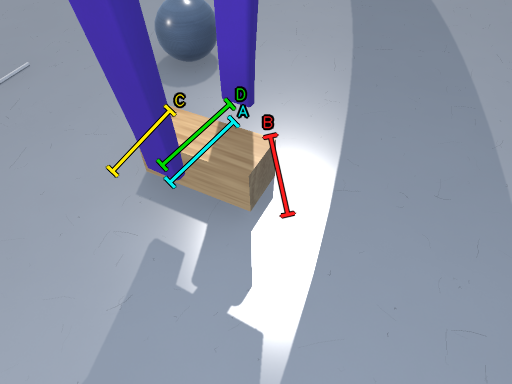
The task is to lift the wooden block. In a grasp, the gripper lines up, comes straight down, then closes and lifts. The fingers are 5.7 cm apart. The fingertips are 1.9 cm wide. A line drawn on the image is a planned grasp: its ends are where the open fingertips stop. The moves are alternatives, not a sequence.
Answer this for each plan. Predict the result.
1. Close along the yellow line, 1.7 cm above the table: It's held firmly, and lifts cleanly.
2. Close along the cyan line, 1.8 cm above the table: It's held firmly, and lifts cleanly.
